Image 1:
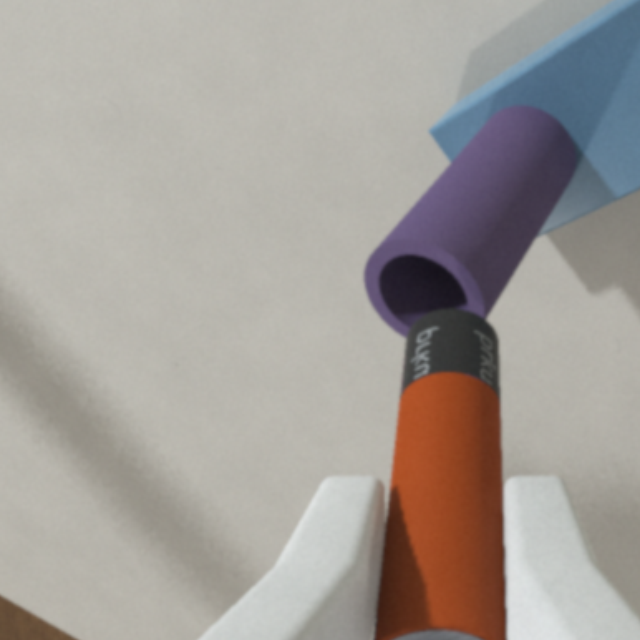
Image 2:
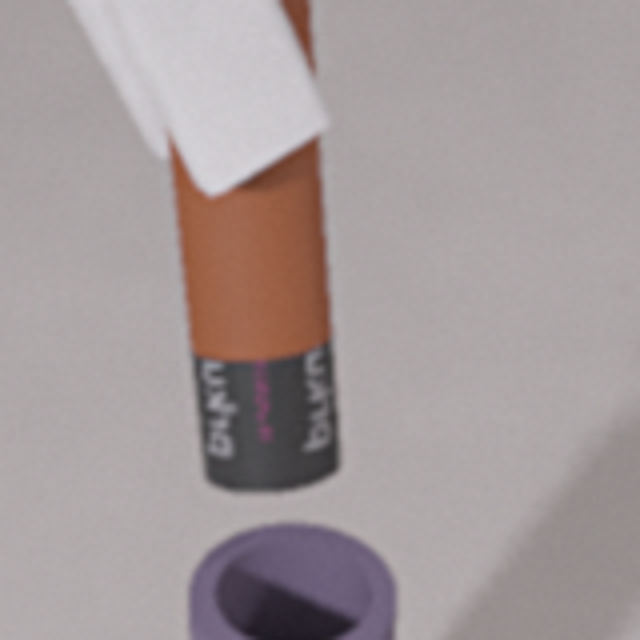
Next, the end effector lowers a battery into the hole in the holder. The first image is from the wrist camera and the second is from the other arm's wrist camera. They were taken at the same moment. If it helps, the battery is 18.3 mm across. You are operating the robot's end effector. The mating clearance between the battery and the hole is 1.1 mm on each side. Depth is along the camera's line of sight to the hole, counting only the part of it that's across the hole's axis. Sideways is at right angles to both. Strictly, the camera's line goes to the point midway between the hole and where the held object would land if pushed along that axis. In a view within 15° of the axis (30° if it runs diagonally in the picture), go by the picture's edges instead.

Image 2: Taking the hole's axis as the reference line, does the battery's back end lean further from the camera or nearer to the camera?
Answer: Further

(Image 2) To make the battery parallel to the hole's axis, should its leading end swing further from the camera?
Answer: Yes

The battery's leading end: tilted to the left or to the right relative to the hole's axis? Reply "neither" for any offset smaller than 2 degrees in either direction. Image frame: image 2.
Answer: Right

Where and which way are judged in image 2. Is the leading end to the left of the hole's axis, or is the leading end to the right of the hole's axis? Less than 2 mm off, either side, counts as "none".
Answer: Left

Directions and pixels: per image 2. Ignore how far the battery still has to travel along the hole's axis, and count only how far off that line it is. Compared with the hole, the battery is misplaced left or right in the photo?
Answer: Left

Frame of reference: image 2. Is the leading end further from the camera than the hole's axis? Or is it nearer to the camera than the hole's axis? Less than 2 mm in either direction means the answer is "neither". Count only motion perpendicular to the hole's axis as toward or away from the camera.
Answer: Further

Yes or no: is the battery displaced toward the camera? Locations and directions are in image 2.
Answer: No
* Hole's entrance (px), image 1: [422, 296]
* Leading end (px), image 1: [452, 343]
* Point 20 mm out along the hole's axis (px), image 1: [379, 355]
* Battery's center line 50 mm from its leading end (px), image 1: [443, 565]
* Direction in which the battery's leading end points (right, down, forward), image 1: [0.00, -0.66, 0.76]
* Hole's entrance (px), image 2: [292, 593]
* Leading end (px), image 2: [272, 471]
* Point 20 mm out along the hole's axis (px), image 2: [295, 477]
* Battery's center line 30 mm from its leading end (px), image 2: [253, 243]
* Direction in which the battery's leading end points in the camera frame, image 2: [0.11, 0.90, 0.43]
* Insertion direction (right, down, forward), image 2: [0.04, 0.69, 0.72]
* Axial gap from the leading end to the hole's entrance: 11 mm
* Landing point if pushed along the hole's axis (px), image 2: [272, 534]
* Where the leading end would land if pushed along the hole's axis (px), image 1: [473, 310]
